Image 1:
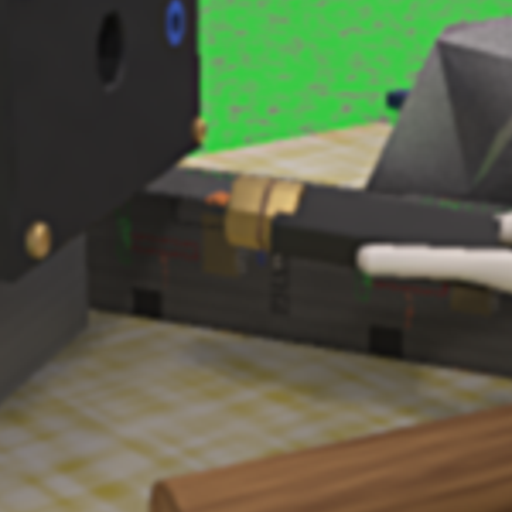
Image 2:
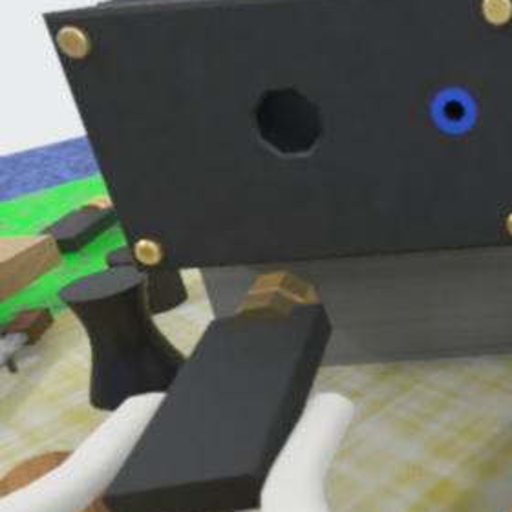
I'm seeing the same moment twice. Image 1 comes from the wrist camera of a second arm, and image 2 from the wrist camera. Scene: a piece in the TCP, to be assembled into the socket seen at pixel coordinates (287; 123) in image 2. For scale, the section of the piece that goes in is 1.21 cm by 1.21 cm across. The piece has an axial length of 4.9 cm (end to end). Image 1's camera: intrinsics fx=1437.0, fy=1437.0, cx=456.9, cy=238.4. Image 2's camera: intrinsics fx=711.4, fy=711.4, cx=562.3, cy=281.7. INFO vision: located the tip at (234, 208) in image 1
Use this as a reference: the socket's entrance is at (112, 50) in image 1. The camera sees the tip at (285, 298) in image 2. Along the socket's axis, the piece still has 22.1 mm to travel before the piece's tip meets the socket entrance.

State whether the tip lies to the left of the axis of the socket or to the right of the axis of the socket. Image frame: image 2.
right

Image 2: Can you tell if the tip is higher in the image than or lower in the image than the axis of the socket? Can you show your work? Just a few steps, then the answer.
Tip at (285, 298), socket at (287, 123)
Gap along the axis ≈ 22.1 mm
Pushed straight in, it lands at (319, 251)
Its miss has a component of 129.5 px toward the bottom of the picture
Scale that way ≈ 4.65 px/mm
Offset = 129.5 / 4.65 = 27.8 mm
Answer: lower

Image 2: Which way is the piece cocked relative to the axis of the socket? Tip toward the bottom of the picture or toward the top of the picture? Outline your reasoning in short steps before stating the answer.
Tip at (285, 298)
30 mm back along its center line: (233, 406)
If it were straight, that would be at (218, 389)
The difference has a component of 18.2 px toward the bottom of the picture
At about 5.62 px/mm, that's 18.2 / 5.62 = 3.2 mm
Its rear end leans asin(3.2 / 30) = 6° that way, so its tip points toward the top of the picture
Answer: up

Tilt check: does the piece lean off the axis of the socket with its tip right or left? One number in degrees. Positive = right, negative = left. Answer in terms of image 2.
-3

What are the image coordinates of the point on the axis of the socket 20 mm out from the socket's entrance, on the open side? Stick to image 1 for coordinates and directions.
(219, 57)

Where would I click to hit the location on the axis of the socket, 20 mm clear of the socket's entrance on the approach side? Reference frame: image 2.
(249, 151)

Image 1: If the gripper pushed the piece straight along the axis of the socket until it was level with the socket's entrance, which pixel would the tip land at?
(119, 199)

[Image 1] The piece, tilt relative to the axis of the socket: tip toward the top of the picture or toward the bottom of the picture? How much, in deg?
6° up

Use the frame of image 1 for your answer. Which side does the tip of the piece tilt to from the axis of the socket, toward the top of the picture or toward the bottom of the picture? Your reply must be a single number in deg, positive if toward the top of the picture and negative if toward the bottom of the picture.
6
